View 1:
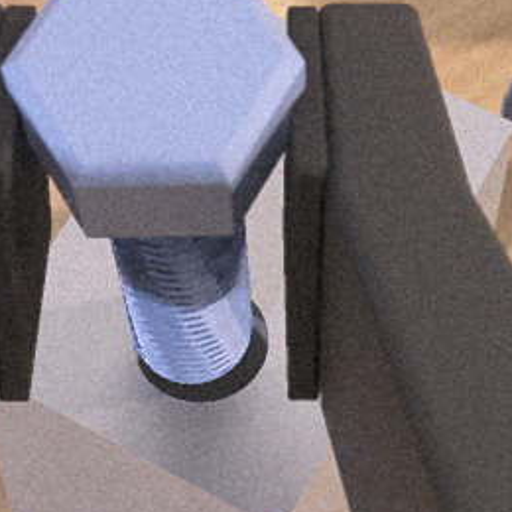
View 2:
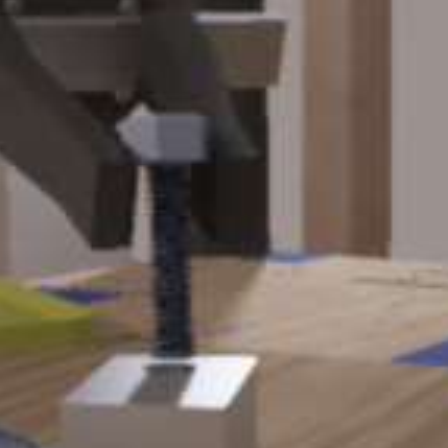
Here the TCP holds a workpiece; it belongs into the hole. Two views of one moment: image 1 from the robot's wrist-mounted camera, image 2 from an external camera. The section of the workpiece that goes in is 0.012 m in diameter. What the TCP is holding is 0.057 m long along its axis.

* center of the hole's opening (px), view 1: (201, 340)
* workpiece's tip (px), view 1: (192, 328)
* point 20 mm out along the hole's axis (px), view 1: (194, 241)
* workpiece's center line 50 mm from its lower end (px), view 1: (158, 101)
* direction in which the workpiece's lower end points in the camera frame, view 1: [0.00, 0.43, 0.90]
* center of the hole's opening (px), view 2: (170, 367)
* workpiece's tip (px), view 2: (174, 358)
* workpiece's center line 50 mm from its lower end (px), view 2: (166, 147)
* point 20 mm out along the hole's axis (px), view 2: (169, 283)
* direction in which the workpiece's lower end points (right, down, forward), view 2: [0.04, 1.00, -0.02]
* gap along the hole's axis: 2 mm
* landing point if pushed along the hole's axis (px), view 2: (174, 367)
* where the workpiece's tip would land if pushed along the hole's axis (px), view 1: (193, 337)
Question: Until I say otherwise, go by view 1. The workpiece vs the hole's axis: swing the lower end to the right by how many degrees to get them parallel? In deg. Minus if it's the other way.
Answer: -1.5
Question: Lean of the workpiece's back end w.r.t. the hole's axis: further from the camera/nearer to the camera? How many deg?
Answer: nearer, 7.0°
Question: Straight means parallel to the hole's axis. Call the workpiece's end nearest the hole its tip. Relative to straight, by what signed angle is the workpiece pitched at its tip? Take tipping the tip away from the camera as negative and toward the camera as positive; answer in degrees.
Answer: -7.0°
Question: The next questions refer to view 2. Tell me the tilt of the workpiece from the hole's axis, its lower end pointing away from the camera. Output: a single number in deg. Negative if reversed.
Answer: -7.1
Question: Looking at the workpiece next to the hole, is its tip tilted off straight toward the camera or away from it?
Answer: Its tip is tilted off toward the camera.
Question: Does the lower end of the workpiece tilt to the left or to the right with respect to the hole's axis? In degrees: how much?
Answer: right, 1.4°
